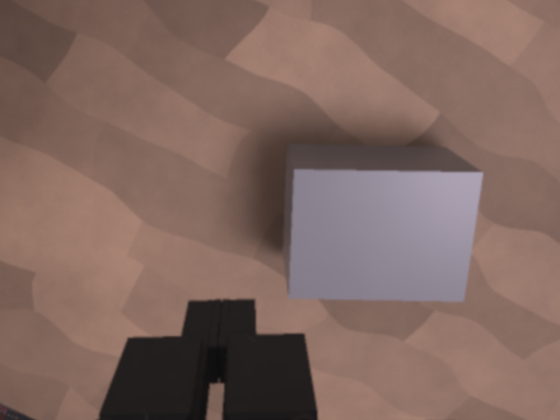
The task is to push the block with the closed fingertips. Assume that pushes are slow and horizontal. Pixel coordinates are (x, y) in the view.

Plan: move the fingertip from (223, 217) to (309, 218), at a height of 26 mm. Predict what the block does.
It slides along with almost no turn.
